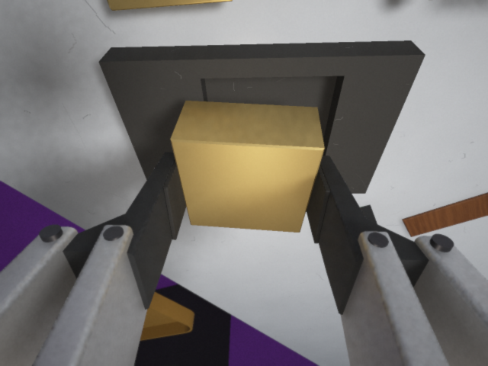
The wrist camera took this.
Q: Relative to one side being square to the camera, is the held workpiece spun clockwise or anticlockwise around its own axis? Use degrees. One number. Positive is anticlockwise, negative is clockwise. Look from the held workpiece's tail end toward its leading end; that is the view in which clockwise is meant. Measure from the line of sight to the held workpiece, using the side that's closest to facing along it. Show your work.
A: Across its leading end, its midline runs from (195, 149) to (304, 155)
Square to the camera, that would run from (195, 147) to (304, 157)
So it's rolled about 3° anticlockwise
Answer: +3
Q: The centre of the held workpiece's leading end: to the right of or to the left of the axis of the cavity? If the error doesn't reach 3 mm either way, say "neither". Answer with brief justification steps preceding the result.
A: Leading end at (249, 152), cavity at (269, 135)
Gap along the axis ≈ 7.9 mm
Pushed straight in, it lands at (249, 141)
Its miss has a component of 19.8 px to the left
Scale that way ≈ 2.22 px/mm
Offset = 19.8 / 2.22 = 8.9 mm
Answer: Left
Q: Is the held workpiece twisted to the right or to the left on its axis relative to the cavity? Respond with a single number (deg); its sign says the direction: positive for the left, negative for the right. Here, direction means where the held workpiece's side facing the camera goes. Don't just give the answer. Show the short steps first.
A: Across its leading end, its midline runs from (195, 149) to (304, 155)
Matched to the cavity, that would run from (195, 150) to (304, 154)
So it's rolled about 2° to the right
Answer: -2
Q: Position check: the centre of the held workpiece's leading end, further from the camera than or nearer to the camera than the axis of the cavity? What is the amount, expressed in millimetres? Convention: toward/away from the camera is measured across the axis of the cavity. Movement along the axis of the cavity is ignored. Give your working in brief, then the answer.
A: Leading end at (249, 152), cavity at (269, 135)
Gap along the axis ≈ 7.9 mm
Pushed straight in, it lands at (249, 141)
Its miss has a component of 5.0 px further from the camera
Scale that way ≈ 1.77 px/mm
Offset = 5.0 / 1.77 = 2.8 mm
Answer: Further, 2.8 mm
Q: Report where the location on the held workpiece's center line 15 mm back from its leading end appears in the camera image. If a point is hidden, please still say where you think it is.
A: (247, 177)
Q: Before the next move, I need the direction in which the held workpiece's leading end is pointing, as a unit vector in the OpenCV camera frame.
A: [0.08, -0.74, 0.67]
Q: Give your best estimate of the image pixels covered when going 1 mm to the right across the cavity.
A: 2.2
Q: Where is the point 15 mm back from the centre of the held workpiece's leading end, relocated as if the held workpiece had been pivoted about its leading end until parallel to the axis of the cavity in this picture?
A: (249, 176)
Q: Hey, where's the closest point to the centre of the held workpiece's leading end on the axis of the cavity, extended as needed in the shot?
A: (270, 146)
